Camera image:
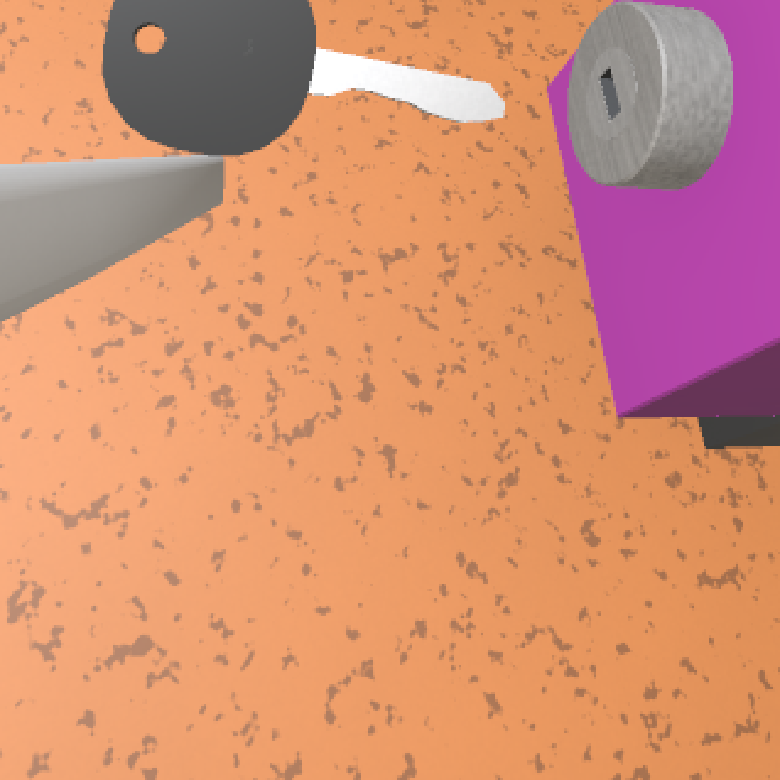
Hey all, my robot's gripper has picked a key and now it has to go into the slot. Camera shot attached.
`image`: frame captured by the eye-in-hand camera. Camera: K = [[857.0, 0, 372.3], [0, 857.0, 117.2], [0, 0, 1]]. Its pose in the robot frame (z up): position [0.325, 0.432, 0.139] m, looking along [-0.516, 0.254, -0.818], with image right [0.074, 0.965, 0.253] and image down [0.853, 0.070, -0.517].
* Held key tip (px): (501, 110)
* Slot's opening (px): (610, 93)
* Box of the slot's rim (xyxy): [599, 66, 621, 121]
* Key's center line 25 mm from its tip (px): (329, 75)
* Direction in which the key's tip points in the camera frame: [0.97, 0.19, 0.18]
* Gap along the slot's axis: 0.0113 m
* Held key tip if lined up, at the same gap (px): (532, 87)
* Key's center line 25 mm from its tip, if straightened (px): (329, 97)
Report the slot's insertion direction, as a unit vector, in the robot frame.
[0.00, 1.00, 0.00]
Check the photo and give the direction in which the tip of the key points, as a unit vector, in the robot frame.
[0.14, 0.99, 0.00]
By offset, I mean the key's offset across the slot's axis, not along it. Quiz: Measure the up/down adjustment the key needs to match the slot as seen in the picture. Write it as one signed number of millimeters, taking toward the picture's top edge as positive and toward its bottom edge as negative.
+3.5 mm
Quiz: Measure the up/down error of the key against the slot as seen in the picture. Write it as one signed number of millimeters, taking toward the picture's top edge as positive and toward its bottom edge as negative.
-3.5 mm
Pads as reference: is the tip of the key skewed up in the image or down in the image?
Down
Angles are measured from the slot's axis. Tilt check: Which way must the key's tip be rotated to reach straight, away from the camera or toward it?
The tip must be rotated 5° away from the camera.
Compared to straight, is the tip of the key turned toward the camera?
Yes
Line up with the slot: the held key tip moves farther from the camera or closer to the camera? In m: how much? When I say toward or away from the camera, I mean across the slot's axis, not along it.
0.0095 m closer
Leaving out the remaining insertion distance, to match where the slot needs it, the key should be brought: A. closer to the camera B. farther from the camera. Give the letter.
A
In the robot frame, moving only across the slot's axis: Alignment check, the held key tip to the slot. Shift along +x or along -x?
+x
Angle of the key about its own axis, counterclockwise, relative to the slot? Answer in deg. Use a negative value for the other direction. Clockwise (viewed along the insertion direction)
-31
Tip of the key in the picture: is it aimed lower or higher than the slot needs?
lower
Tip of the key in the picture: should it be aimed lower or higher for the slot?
higher
